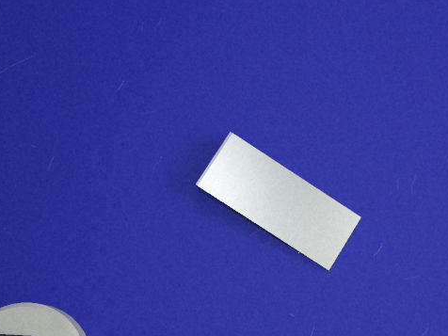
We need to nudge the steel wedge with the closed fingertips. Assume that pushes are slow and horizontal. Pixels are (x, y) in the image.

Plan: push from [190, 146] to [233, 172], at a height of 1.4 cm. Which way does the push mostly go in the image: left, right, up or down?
right

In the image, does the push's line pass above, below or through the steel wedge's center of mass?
Through it

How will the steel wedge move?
It slides along with almost no turn.
